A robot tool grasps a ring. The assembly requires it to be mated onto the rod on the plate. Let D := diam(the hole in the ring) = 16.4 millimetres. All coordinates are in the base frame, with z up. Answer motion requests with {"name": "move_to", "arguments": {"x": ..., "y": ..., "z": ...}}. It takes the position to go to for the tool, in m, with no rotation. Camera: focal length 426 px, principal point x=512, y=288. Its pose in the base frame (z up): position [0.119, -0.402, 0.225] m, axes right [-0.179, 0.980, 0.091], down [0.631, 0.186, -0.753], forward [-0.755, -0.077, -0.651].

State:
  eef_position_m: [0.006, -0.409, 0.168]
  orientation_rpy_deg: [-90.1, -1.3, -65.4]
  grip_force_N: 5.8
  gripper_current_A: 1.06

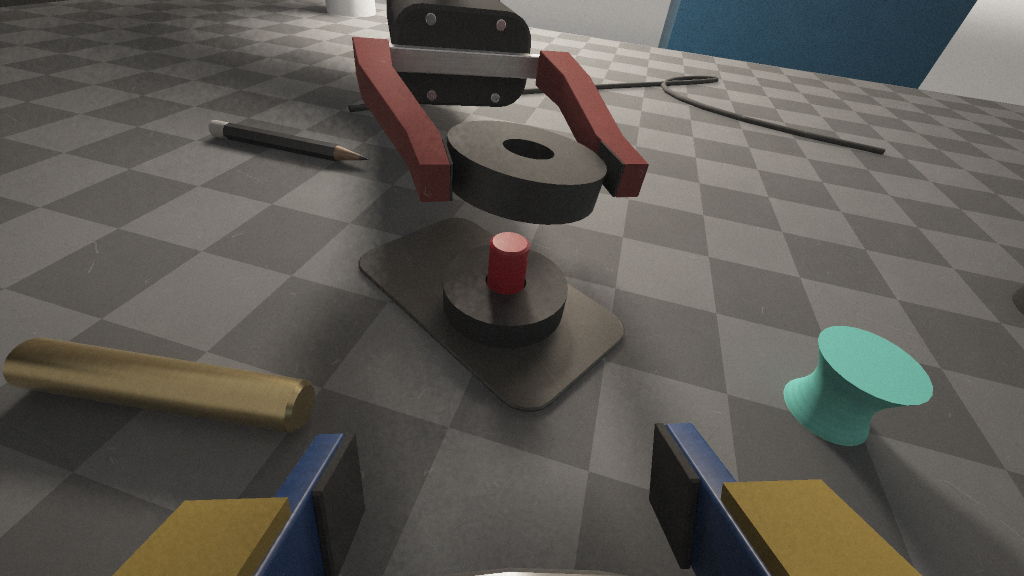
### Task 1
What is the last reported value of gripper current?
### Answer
1.06 A
